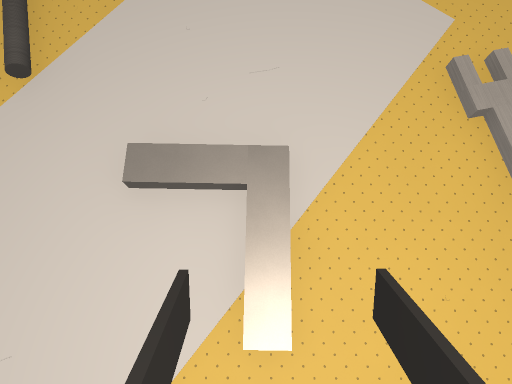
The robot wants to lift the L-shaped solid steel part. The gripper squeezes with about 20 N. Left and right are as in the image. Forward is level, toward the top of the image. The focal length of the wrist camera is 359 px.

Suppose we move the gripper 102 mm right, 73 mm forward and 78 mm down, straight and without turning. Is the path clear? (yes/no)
yes

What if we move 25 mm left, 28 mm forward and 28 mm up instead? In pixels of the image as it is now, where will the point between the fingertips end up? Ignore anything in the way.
(199, 186)

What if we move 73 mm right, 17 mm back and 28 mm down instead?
(463, 340)

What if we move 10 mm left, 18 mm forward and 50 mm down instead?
(252, 258)

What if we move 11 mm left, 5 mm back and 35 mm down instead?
(248, 308)
